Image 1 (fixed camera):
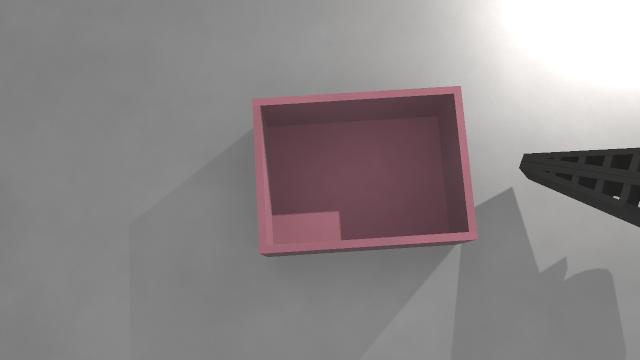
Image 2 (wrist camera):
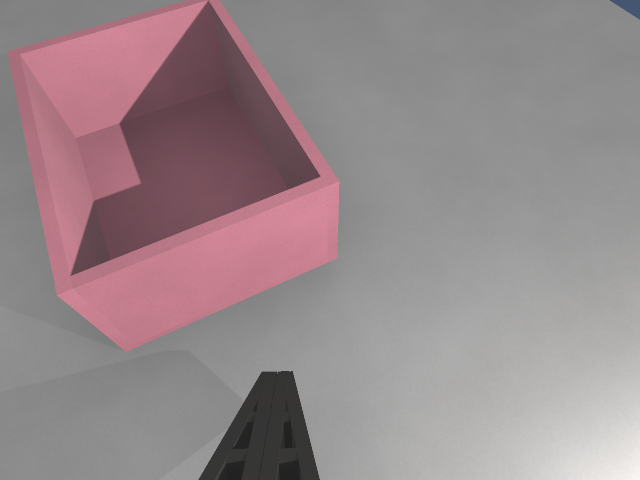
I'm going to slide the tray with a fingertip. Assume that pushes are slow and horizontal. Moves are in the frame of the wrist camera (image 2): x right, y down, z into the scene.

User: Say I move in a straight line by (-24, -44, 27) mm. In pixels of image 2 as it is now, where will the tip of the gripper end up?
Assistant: (216, 243)

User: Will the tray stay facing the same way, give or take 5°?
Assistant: Yes
